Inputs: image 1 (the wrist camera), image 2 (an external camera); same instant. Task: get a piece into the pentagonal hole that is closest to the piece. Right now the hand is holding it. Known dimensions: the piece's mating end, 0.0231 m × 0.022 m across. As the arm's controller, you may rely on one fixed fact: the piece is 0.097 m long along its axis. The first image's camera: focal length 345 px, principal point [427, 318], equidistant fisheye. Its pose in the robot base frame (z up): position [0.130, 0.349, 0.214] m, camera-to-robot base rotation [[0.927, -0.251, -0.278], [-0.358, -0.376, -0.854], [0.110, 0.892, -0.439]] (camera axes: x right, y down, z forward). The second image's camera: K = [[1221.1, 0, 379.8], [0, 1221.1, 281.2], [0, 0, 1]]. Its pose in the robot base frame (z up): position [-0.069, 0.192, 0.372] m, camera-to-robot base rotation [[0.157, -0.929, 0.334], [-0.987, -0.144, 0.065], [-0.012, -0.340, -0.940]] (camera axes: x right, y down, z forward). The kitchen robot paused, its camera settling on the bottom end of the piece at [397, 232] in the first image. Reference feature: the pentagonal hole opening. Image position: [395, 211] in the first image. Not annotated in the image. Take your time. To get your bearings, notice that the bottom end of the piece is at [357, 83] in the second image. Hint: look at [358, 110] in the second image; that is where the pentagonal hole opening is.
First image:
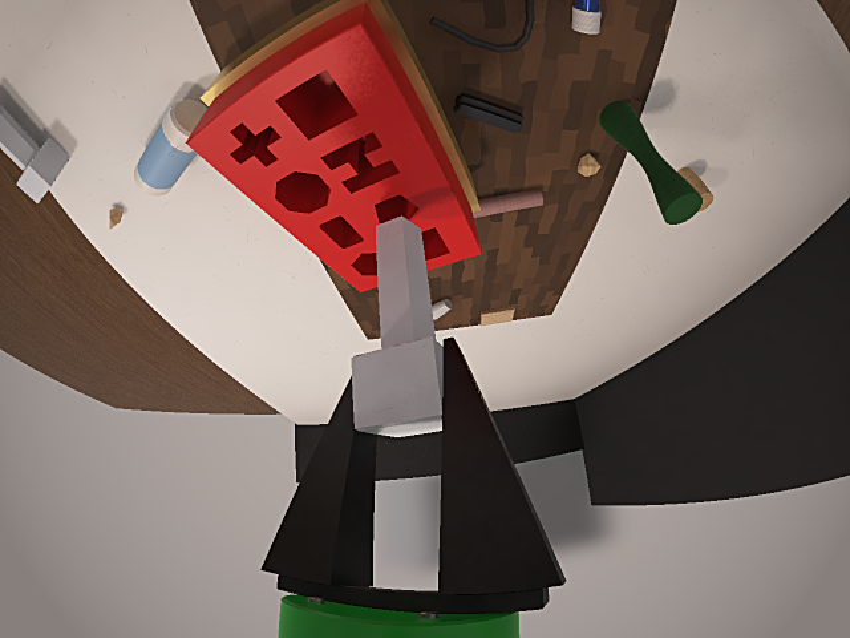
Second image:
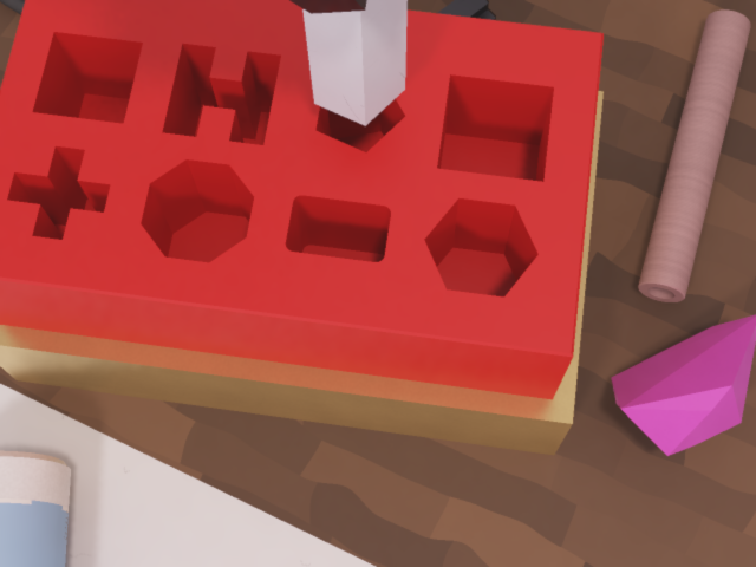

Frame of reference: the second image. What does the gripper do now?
It's lined up and straight, so push it straight in.
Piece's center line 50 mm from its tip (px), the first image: [405, 321]
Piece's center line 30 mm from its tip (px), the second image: [354, 18]
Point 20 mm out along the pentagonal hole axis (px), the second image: [356, 72]
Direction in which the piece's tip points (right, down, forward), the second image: [0.01, 0.34, 0.94]
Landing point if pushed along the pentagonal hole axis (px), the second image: [359, 110]
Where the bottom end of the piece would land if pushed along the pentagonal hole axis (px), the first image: [395, 211]
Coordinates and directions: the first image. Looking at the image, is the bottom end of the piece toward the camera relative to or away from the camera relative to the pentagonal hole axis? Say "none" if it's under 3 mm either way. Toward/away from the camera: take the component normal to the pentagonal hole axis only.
none
